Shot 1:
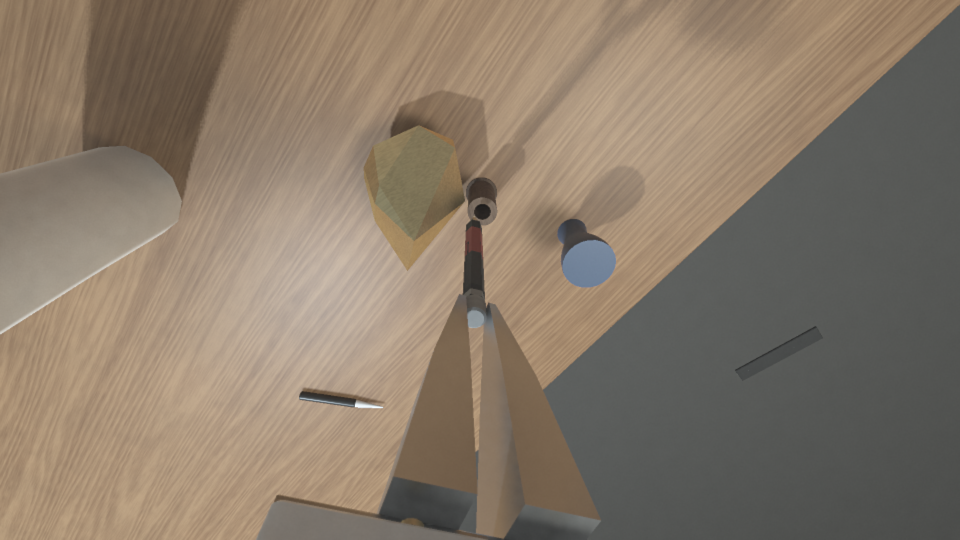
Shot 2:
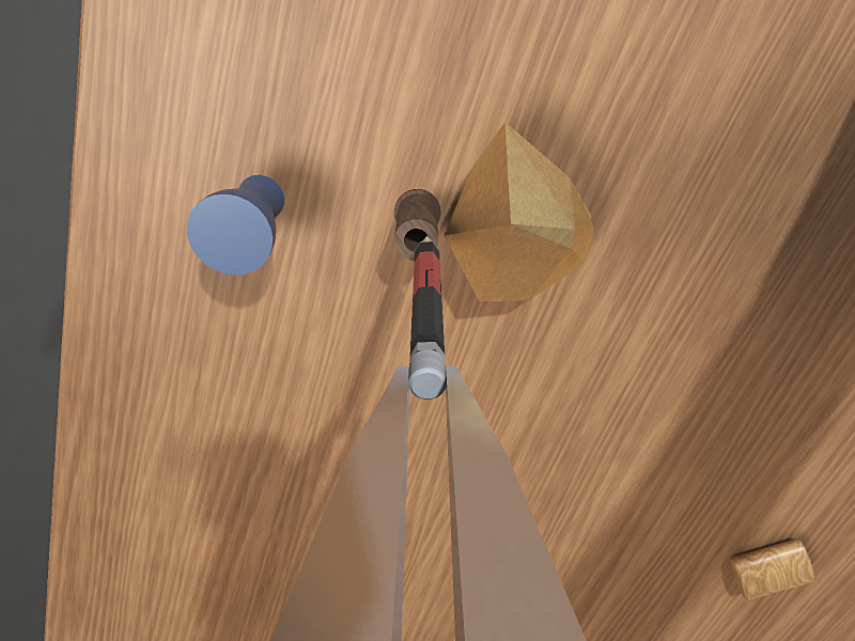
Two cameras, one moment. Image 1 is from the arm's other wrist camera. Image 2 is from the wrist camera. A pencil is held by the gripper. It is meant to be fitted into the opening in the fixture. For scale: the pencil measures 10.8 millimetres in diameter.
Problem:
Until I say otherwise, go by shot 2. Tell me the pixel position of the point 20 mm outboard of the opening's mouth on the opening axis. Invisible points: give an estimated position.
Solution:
(415, 256)

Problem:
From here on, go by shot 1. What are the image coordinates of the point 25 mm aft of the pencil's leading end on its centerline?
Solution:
(474, 231)

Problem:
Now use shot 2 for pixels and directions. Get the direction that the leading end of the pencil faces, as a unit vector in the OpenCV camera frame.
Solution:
[-0.01, -0.46, 0.89]

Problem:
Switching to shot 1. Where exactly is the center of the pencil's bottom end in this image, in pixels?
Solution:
(474, 217)

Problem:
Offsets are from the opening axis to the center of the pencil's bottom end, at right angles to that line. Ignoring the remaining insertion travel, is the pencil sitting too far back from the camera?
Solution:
Yes.

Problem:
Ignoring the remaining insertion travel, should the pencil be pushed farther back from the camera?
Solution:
No.

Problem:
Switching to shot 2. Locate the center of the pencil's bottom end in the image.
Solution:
(426, 237)

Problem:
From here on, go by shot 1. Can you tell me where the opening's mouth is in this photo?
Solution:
(482, 211)

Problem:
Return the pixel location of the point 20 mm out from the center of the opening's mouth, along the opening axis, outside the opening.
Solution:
(482, 222)

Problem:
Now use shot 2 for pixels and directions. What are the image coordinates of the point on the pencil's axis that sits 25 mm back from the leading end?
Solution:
(427, 258)

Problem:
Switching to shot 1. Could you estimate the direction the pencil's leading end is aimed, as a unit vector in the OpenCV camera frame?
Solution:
[-0.01, -0.46, 0.89]

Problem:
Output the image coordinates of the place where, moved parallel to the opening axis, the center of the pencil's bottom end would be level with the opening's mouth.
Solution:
(474, 214)

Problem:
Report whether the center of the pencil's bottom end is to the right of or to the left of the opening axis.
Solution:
left

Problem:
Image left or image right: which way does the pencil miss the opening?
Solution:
Image left

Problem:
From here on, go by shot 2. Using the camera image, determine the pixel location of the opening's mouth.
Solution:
(416, 240)

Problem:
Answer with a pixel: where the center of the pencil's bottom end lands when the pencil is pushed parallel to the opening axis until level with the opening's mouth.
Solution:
(426, 233)

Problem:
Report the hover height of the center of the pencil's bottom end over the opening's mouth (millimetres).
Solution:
6.0 mm
